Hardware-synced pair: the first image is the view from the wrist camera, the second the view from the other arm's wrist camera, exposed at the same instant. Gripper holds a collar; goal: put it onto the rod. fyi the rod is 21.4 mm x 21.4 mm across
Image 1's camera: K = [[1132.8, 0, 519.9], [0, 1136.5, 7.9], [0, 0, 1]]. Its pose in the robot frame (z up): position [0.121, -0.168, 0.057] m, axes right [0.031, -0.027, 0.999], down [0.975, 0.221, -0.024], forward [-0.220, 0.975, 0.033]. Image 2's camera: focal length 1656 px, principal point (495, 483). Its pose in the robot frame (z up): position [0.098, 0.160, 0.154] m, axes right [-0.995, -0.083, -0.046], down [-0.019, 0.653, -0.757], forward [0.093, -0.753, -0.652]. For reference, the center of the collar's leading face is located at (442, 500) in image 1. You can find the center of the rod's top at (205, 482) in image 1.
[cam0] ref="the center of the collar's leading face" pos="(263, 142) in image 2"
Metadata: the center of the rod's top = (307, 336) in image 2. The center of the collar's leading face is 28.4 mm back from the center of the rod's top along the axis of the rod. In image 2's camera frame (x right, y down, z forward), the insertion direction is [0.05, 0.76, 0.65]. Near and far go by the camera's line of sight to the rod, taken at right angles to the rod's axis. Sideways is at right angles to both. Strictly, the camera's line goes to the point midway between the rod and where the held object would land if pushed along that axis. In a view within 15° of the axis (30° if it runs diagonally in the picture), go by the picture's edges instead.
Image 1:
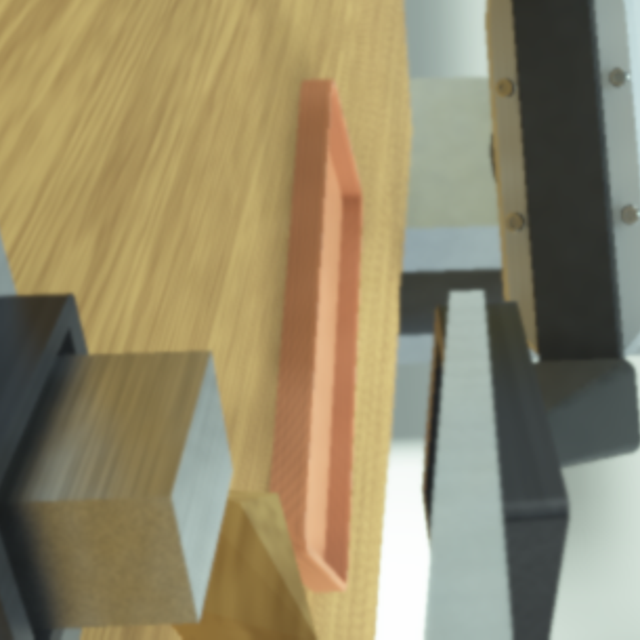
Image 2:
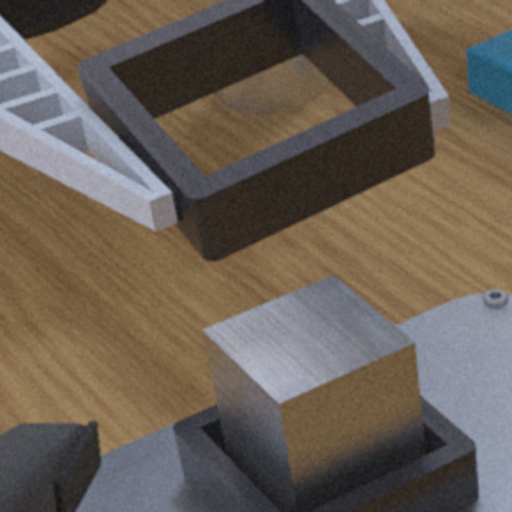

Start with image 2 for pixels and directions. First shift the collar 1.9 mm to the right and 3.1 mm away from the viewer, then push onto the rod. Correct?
Not yet. That move goes the wrong way. Tilt the collar's back end 3° to the right and 10° away from the viewer, pivoting on its leading end. Twist it 2° anticlockwise, as seen from its back end. Move the collar 1.9 mm to the right and 3.1 mm toward the viewer. Then push it straight on.

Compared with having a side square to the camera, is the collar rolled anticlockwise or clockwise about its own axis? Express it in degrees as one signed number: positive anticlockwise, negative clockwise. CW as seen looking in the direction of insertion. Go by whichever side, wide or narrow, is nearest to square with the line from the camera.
+21
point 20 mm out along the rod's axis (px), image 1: (372, 475)
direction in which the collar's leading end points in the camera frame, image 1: [-0.98, -0.01, -0.20]
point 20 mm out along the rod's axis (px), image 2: (289, 210)
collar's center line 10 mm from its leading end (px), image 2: (250, 78)
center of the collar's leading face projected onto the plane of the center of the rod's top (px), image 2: (291, 325)
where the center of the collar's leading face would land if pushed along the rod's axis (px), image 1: (199, 510)

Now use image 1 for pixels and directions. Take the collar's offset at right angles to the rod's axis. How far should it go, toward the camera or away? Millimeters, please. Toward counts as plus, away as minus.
-2.0 mm
